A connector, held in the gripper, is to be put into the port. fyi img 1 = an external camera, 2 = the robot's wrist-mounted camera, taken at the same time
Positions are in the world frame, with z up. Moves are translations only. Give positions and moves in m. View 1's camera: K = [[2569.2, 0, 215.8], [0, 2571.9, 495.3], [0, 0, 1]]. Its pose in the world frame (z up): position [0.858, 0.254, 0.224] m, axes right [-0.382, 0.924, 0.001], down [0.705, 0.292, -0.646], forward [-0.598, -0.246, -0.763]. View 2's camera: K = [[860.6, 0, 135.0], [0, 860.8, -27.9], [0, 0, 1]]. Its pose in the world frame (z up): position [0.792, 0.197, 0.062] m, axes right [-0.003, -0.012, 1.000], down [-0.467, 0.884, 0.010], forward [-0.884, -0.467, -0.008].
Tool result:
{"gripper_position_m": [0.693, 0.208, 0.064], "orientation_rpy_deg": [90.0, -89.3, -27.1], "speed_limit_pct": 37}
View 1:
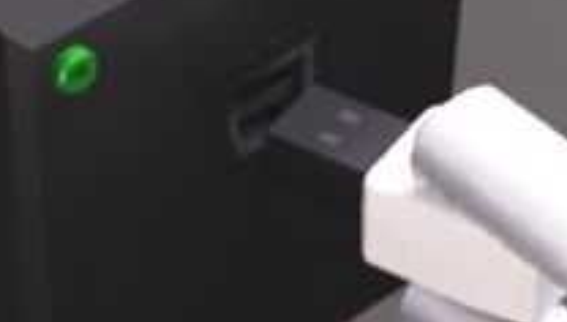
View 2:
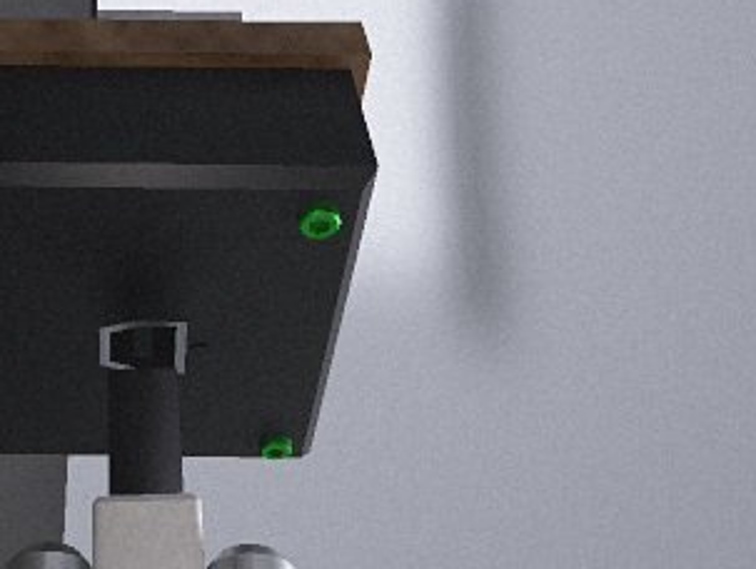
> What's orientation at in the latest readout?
[90.0, -89.3, -27.1]

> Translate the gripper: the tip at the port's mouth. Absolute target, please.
[0.689, 0.205, 0.064]
